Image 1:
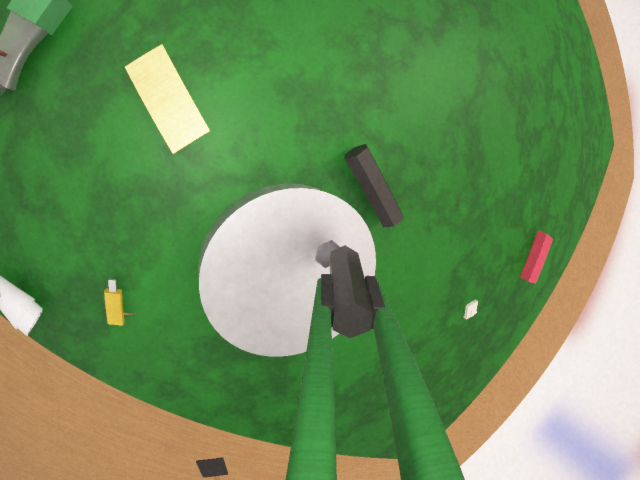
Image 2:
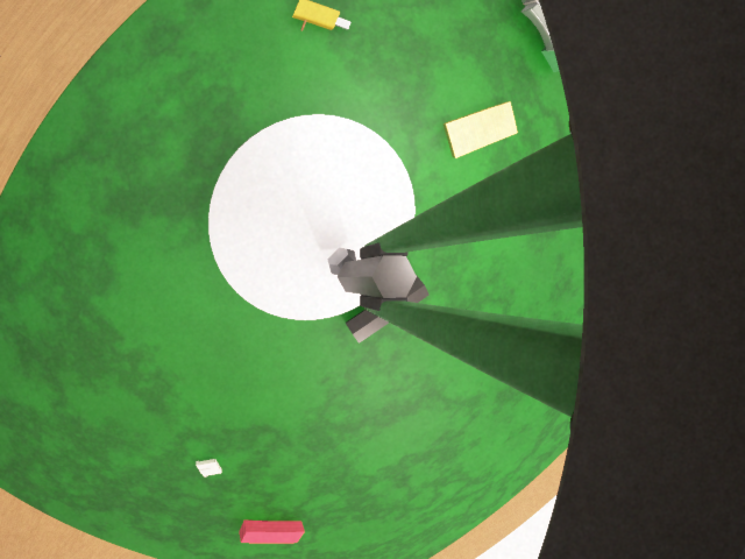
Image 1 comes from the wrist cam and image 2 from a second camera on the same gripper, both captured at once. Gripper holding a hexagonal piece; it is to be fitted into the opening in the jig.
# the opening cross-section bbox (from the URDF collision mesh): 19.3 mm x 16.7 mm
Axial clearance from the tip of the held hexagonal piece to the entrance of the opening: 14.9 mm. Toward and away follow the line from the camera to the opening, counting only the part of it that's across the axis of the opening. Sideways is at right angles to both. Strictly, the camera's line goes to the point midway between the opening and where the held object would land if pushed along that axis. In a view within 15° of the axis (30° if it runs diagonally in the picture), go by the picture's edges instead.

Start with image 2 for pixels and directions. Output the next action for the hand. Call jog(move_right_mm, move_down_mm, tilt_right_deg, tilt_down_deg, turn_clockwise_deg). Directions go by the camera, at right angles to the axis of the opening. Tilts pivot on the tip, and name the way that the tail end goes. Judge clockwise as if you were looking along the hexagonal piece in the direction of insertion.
jog(-1.5, -3.4, 1, 23, 11)
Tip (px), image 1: (343, 259)
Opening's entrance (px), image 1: (328, 254)
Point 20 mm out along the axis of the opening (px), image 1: (342, 266)
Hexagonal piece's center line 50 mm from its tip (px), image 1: (350, 309)
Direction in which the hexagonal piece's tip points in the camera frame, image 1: [0.02, -0.38, 0.92]
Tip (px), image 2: (353, 277)
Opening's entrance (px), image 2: (342, 262)
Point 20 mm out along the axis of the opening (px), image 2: (353, 275)
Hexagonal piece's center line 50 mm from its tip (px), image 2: (386, 276)
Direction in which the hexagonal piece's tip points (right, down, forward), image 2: [-0.31, 0.00, 0.95]
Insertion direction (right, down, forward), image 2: [-0.35, -0.38, 0.85]
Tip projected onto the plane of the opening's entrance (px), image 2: (345, 267)
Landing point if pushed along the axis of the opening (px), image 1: (333, 250)
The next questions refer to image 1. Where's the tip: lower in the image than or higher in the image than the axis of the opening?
Higher
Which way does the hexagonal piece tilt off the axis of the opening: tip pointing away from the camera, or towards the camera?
Away
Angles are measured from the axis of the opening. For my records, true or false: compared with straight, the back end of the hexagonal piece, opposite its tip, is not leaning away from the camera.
True
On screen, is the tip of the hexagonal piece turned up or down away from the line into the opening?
up
